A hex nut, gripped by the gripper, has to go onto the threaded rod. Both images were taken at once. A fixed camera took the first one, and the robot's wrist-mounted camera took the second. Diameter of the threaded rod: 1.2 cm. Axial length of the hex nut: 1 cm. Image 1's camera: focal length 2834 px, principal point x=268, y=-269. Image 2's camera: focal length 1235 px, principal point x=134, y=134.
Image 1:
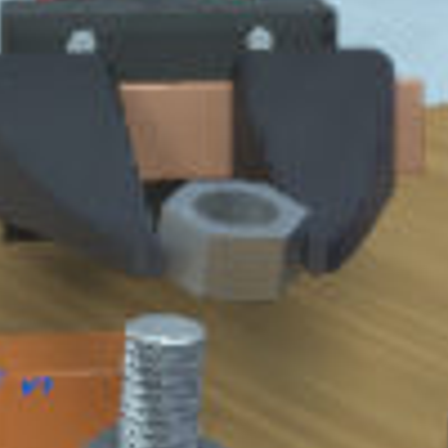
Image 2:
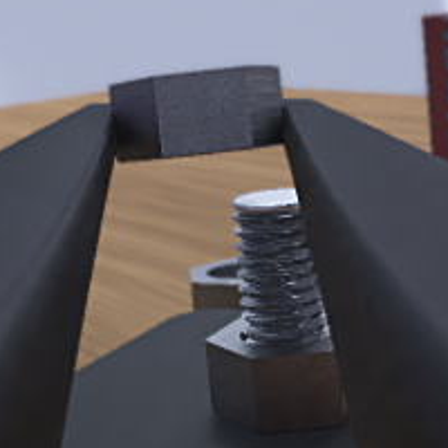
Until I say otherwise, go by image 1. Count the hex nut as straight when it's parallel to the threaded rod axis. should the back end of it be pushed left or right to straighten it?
left

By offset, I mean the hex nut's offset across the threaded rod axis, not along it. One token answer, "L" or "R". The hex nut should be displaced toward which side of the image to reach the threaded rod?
L

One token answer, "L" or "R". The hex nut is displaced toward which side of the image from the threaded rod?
R

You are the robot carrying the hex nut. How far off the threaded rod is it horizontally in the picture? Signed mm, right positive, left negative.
+8.4 mm

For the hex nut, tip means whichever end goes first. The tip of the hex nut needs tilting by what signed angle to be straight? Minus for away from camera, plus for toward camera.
+8°

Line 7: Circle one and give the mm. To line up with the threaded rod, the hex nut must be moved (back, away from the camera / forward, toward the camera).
Forward, toward the camera, 5.1 mm

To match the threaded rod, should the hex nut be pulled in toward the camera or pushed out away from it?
Pulled in

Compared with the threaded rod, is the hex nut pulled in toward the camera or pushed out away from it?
Pushed out
